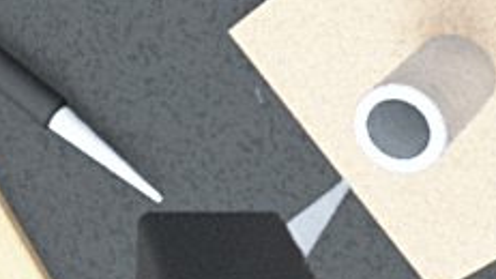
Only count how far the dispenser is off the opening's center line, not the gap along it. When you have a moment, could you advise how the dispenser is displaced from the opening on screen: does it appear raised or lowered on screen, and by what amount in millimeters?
Lowered, 3 mm
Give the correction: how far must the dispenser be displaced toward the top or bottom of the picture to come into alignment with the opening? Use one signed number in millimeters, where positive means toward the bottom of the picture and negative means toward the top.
-3 mm
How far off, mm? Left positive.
2 mm
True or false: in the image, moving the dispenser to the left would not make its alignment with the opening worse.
False
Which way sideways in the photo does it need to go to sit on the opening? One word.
right
